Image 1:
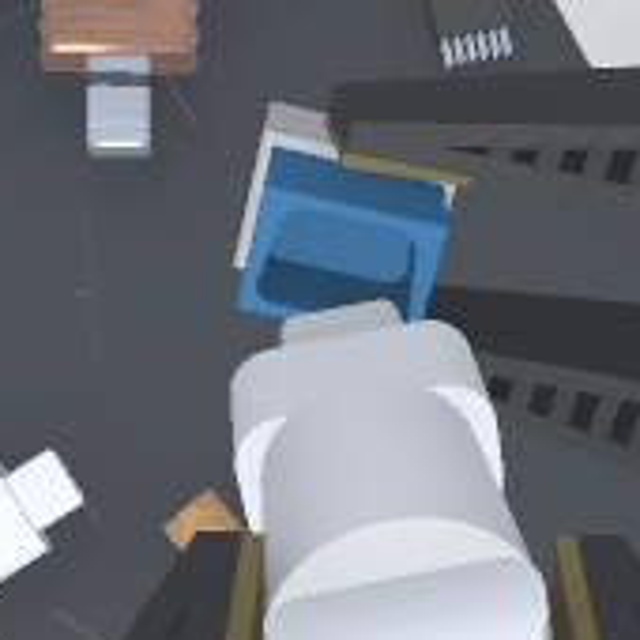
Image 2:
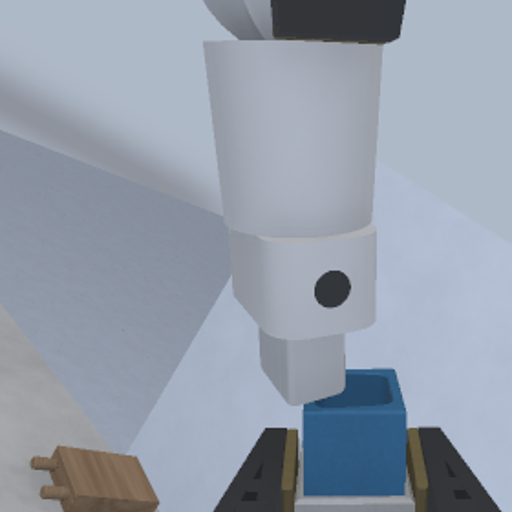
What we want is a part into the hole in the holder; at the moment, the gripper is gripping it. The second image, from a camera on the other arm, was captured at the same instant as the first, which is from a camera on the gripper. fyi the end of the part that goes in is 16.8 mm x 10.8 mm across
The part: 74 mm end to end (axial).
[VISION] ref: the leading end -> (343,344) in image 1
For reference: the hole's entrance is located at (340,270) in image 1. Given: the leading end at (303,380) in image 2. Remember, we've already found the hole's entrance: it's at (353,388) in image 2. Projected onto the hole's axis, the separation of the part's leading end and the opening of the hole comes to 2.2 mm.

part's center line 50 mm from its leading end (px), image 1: (400,605)
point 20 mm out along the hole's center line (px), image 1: (335,344)
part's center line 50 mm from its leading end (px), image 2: (294,70)
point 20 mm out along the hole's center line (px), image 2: (353,275)
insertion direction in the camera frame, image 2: [0.00, 0.97, 0.25]
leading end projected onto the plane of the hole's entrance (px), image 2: (303,393)
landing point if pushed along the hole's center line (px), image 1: (344,336)
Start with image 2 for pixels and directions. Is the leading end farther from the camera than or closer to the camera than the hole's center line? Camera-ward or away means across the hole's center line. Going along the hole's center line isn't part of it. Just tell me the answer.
closer
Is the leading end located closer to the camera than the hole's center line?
yes
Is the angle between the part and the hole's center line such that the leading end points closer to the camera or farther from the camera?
farther
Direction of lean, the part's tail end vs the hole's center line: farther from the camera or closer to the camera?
closer
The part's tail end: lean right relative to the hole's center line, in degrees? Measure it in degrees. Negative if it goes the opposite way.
-0.3
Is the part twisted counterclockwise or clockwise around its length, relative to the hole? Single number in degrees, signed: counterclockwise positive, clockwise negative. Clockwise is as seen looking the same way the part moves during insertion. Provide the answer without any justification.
22.4
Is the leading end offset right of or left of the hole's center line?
left
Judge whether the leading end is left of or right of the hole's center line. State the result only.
left
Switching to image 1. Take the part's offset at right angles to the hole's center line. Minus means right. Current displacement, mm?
-1 mm
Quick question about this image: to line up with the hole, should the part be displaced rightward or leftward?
It should be displaced leftward.
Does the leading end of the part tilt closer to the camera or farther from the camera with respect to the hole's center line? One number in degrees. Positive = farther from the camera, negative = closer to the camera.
-1.6
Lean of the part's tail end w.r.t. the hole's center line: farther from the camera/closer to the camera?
farther
